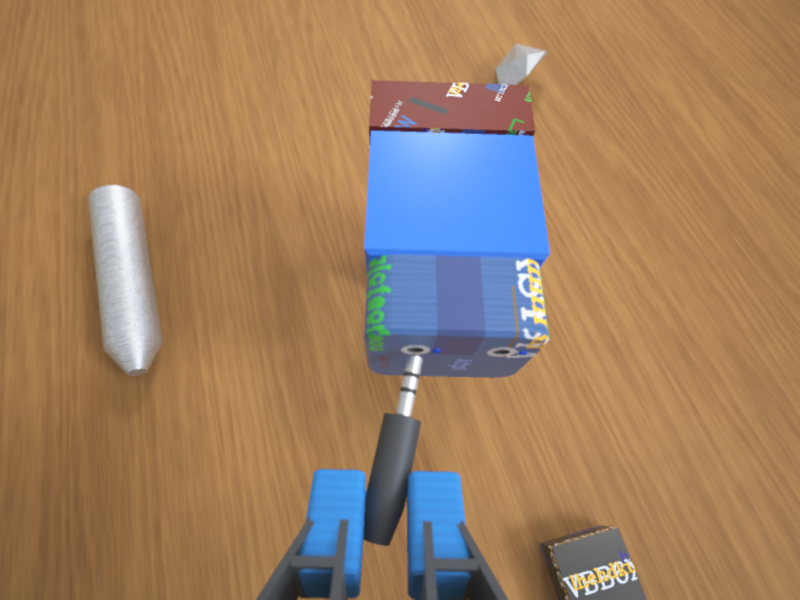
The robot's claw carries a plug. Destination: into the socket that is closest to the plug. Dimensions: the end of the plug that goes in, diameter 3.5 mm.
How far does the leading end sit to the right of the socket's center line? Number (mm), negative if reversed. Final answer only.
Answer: 0.1
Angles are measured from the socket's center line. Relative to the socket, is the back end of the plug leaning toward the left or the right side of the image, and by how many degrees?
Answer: Toward the left side, 11.6 degrees
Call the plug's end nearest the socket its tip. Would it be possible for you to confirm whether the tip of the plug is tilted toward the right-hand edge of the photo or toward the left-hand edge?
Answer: It is tilted toward the right-hand edge.
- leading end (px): (415, 355)
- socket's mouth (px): (415, 349)
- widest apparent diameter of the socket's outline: 17 px
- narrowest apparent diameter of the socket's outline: 5 px
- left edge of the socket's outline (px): (406, 349)
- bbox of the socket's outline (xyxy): [406, 347, 423, 352]
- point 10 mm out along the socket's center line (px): (415, 393)
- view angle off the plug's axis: 76.3°
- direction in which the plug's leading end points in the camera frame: [0.22, -0.91, 0.34]
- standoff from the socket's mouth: 1.3 mm
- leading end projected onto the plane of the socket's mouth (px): (415, 350)
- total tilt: 12.0°
